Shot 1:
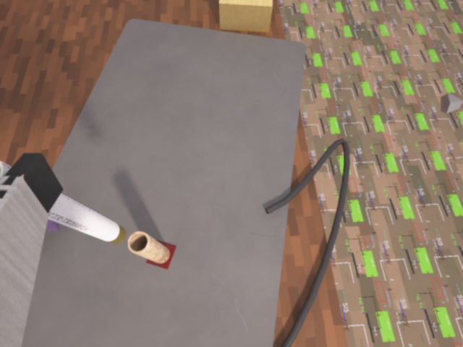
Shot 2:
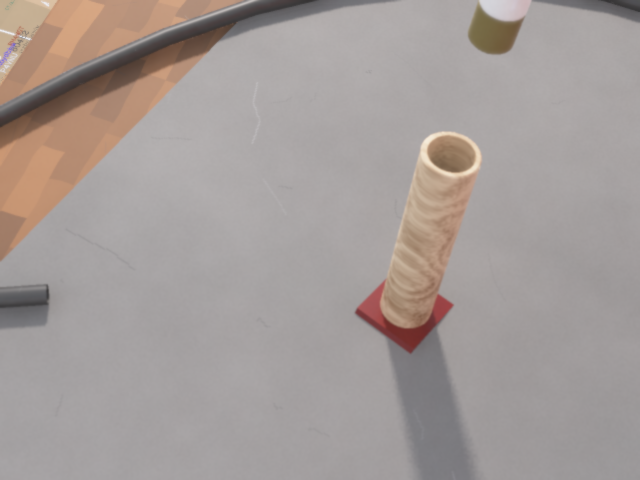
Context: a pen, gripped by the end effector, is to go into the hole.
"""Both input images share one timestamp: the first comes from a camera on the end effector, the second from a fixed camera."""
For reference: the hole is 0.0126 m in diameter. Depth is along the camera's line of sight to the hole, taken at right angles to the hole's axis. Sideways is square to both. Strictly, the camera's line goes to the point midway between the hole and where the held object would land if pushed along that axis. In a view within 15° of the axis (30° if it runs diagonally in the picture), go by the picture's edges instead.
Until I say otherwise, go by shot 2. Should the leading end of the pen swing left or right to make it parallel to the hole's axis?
Right

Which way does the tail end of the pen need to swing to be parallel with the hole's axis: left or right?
Left

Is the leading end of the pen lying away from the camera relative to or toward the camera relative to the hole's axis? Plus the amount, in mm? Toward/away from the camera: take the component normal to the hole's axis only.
1.8 mm away

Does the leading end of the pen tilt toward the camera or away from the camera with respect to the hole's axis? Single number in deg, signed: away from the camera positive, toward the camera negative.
0

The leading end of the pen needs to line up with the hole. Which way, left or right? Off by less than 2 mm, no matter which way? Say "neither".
neither

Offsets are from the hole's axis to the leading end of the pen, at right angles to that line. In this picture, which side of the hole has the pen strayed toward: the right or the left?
It has strayed toward the right.
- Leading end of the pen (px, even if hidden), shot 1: (117, 235)
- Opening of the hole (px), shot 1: (138, 242)
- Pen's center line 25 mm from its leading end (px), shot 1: (97, 225)
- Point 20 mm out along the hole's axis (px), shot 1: (129, 237)
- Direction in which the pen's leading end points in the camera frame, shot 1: [0.06, 0.37, 0.93]
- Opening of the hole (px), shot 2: (451, 153)
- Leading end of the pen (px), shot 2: (489, 40)
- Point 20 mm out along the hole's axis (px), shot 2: (468, 97)
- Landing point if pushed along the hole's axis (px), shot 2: (456, 149)
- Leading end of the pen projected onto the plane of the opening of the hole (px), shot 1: (137, 244)
